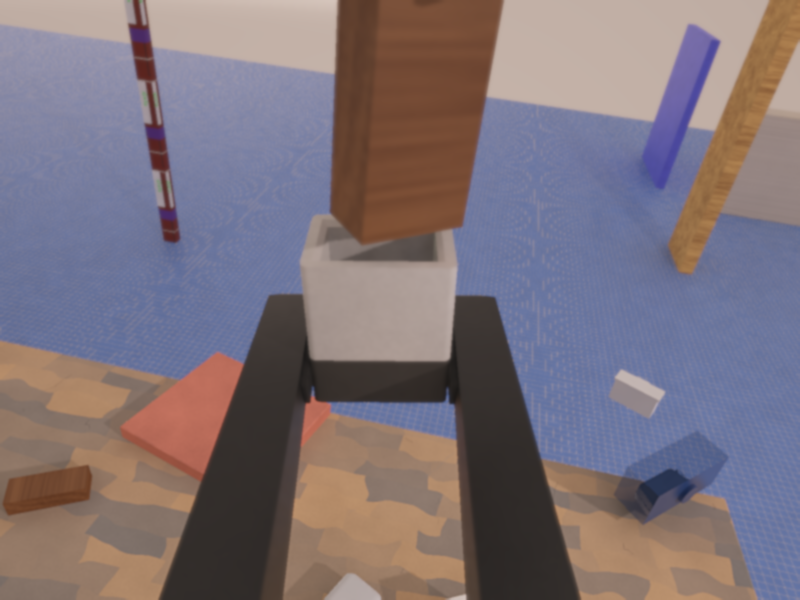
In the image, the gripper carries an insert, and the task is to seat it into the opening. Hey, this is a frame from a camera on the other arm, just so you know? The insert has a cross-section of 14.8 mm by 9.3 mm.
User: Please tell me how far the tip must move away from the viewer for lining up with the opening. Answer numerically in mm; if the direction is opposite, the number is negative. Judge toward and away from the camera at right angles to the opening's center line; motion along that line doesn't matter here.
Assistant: 1
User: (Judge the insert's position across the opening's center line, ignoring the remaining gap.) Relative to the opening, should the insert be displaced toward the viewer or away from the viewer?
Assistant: Away from the viewer
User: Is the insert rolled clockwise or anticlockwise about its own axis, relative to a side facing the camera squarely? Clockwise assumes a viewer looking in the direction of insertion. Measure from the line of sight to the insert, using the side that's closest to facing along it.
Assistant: Anticlockwise
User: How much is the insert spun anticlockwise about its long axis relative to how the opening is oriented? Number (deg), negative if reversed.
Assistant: 30
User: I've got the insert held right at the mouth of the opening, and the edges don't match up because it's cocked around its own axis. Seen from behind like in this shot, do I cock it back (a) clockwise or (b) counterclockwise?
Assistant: a
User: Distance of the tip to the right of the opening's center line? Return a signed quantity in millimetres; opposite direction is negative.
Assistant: 2
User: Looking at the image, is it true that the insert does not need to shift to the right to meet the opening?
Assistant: Yes
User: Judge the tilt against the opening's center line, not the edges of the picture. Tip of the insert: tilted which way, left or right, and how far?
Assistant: 5° to the left
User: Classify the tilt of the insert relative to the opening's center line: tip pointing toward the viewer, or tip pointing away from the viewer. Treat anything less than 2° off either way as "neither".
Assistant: neither
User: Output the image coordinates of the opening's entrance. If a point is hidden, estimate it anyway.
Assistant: (380, 239)
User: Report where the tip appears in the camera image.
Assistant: (396, 219)
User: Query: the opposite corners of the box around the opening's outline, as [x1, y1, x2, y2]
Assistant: [318, 221, 438, 258]
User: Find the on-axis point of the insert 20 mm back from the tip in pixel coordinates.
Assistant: (414, 57)
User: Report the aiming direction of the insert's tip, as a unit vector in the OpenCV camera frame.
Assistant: [-0.10, 0.82, 0.56]
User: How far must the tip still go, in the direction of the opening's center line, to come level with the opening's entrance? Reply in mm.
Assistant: 3 mm
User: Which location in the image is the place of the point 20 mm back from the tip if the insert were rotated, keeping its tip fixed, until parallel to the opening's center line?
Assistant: (397, 57)
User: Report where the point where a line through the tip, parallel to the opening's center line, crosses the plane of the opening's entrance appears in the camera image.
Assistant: (396, 242)
